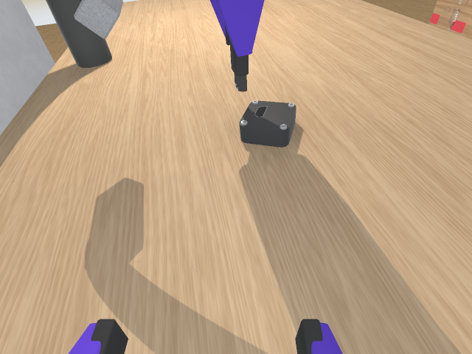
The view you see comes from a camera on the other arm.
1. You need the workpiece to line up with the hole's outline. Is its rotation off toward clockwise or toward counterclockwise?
It's off toward counterclockwise.
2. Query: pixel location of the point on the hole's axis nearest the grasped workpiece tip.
(260, 94)
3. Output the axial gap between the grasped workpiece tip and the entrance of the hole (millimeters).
19.0
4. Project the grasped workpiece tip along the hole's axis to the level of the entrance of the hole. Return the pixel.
(241, 104)
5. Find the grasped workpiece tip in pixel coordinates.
(240, 87)
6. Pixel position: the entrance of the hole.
(260, 111)
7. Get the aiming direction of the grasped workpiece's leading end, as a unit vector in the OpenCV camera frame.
[0.04, 0.72, 0.70]
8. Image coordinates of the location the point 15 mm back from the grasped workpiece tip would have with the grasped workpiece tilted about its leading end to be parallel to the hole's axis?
(239, 72)
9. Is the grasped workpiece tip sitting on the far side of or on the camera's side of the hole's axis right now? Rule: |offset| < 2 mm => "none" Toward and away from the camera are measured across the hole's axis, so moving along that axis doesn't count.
Far side
